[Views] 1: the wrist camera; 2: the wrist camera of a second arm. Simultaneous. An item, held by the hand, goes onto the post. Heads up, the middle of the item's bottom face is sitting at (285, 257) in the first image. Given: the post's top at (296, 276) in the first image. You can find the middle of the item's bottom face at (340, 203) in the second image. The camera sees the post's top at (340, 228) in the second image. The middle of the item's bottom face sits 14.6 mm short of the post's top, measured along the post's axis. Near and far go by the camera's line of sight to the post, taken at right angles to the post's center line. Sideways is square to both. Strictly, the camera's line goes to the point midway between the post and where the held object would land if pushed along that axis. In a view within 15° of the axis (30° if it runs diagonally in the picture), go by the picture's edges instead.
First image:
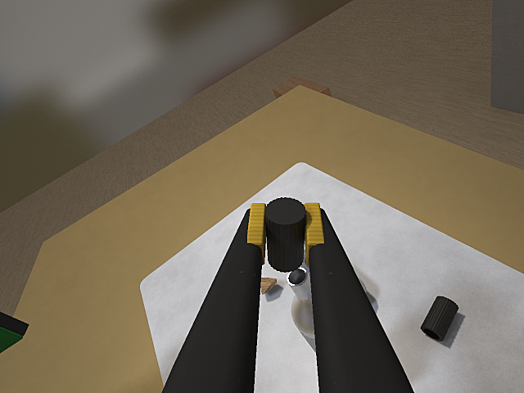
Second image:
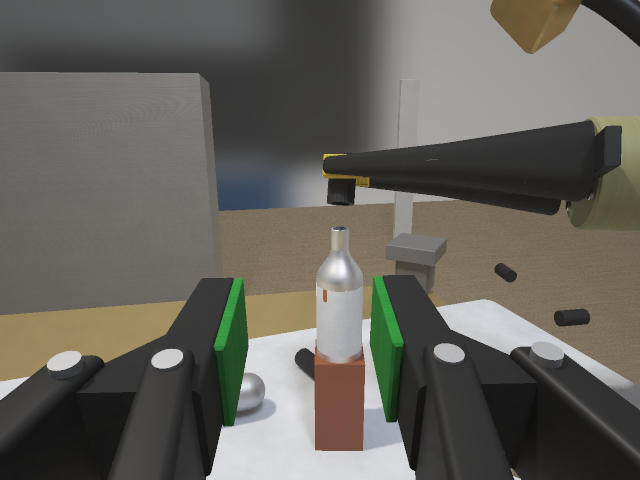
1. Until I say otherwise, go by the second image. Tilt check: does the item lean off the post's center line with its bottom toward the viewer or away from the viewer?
Toward
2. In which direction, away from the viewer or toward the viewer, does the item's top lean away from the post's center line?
Away
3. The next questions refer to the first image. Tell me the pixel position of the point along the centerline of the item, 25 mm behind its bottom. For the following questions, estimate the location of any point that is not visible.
(285, 215)
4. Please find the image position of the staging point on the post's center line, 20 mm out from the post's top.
(280, 250)
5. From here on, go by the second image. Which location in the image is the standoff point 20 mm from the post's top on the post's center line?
(340, 194)
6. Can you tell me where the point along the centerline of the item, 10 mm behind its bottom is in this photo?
(341, 186)
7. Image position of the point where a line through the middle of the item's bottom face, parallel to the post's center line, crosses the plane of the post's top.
(340, 228)
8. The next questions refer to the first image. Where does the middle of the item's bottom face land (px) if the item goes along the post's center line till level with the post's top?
(297, 276)
